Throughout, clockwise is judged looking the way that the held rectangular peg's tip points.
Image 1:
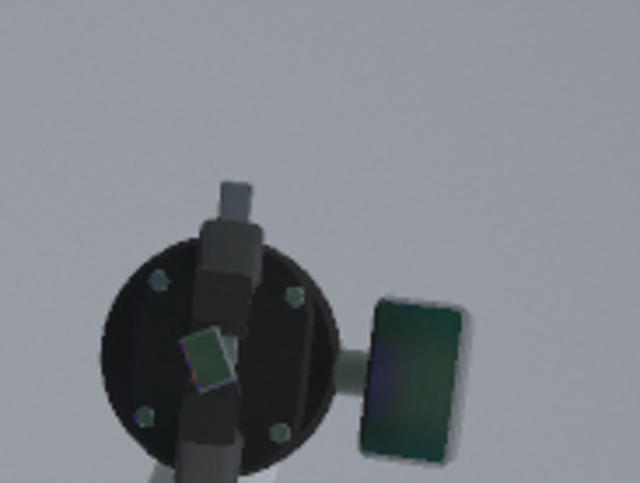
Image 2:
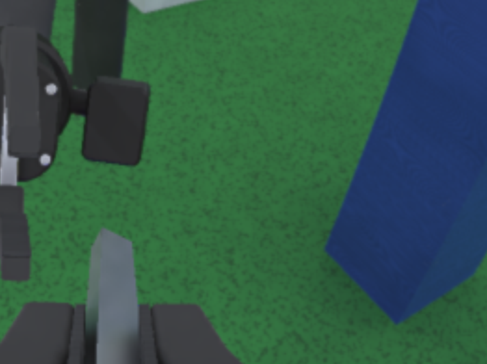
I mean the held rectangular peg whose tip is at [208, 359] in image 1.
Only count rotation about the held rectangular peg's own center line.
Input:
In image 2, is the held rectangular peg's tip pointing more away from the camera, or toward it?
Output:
Away

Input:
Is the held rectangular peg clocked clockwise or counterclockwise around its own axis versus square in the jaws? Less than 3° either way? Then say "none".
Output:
Clockwise
